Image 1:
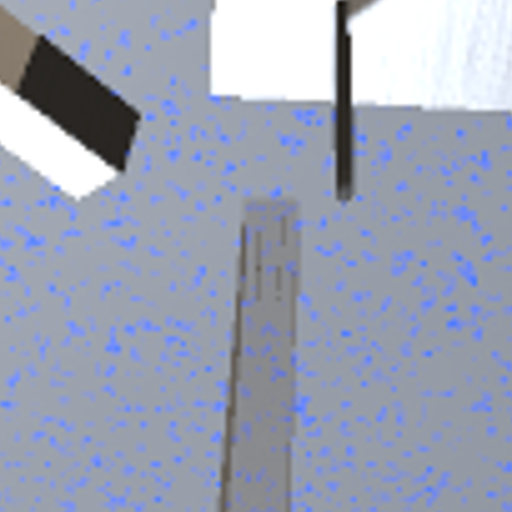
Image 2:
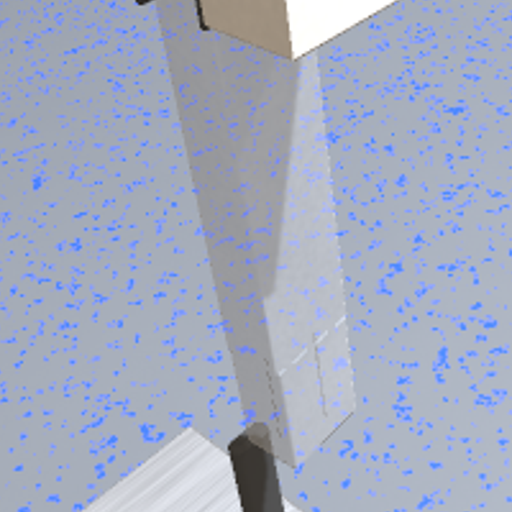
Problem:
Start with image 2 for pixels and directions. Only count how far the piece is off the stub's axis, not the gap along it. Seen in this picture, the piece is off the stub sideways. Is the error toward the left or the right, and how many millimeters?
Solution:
Toward the right, 6.2 mm
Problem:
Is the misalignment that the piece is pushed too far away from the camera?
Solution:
No
